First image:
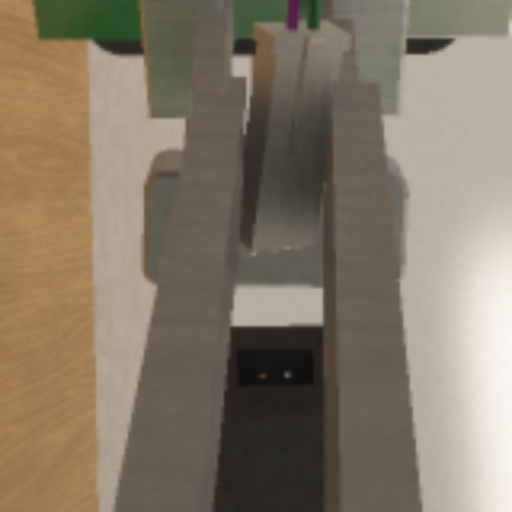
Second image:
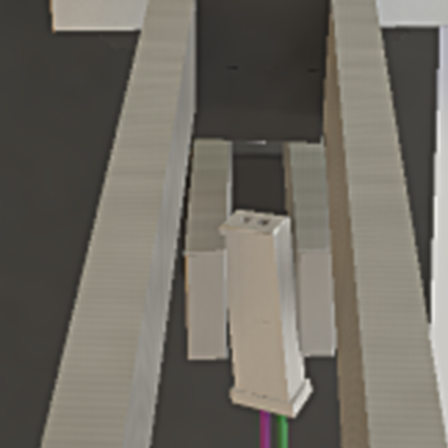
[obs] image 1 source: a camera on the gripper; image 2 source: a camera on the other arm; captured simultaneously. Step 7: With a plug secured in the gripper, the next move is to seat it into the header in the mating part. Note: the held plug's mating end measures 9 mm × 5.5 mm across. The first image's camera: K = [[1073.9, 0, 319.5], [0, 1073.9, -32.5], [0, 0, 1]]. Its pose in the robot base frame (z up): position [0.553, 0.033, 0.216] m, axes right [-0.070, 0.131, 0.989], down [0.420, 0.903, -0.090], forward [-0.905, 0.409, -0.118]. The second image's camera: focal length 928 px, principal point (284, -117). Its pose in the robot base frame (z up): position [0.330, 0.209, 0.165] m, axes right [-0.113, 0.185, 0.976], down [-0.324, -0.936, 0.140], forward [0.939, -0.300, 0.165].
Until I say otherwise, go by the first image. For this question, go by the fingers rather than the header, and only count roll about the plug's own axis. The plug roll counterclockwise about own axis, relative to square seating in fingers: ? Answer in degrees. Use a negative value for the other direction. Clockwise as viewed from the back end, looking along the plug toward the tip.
28
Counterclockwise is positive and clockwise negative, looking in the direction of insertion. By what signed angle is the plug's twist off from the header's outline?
+26°
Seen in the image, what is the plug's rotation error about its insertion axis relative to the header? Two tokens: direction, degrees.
anticlockwise 26
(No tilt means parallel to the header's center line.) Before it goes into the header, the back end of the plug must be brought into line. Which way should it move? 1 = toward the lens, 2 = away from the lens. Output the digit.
1
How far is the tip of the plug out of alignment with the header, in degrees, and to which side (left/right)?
7 degrees, left
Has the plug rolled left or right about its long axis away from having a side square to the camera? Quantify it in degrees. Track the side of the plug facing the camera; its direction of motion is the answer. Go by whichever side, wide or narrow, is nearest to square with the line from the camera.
right, 30°
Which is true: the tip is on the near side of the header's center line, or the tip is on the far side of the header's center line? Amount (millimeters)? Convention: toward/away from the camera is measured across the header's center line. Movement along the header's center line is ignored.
far side, 8.7 mm
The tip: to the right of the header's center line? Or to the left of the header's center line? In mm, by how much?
0.0 mm
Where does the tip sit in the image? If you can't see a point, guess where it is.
(273, 240)
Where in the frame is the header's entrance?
(274, 366)
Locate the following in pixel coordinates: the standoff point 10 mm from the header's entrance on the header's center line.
(274, 305)
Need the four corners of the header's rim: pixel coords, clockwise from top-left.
(237, 349), (312, 347), (314, 385), (235, 386)
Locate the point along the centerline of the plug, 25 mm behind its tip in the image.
(298, 55)
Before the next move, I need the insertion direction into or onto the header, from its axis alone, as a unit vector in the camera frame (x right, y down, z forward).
[-0.01, 0.91, 0.42]
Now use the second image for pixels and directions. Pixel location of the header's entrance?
(258, 114)
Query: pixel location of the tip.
(254, 220)
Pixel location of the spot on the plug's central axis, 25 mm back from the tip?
(269, 376)
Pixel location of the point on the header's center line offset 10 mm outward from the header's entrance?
(256, 169)
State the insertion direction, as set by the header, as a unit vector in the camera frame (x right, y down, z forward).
[0.04, -0.95, -0.32]
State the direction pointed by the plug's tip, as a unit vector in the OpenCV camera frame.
[-0.09, -0.99, -0.12]
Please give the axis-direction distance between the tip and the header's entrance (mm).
12.7 mm
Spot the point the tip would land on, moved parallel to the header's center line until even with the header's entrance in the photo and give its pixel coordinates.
(257, 147)
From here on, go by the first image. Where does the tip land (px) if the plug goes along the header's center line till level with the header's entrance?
(274, 317)
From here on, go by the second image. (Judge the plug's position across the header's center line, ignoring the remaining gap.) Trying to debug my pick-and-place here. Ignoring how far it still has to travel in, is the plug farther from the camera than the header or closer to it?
Closer
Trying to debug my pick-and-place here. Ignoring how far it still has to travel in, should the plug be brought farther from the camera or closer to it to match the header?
Farther
